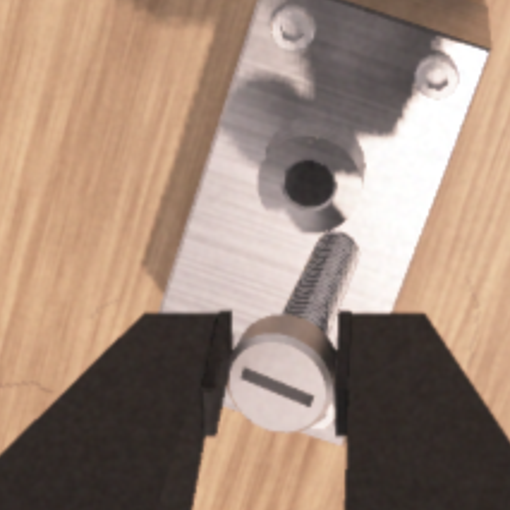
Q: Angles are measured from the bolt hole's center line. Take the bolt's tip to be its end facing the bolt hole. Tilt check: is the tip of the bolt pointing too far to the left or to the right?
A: right
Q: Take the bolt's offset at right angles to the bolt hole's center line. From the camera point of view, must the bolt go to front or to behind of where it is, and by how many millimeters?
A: To front, 7 mm
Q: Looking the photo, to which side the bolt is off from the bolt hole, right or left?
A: Right
